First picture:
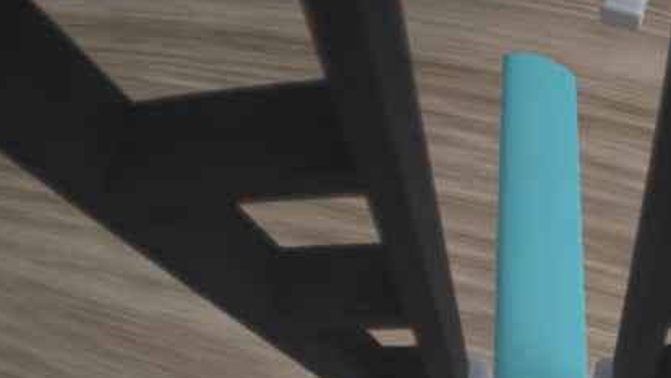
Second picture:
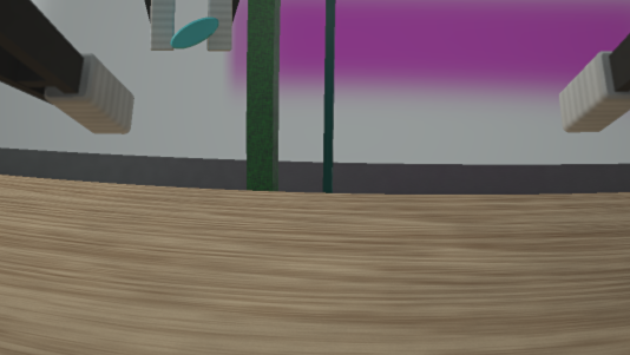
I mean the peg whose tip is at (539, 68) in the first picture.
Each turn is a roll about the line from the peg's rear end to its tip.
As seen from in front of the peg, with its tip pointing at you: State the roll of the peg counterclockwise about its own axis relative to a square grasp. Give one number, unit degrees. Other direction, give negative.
28

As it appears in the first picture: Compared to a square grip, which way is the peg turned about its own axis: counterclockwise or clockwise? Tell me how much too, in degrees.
clockwise, 28 degrees

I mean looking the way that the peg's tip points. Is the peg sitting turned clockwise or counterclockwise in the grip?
clockwise
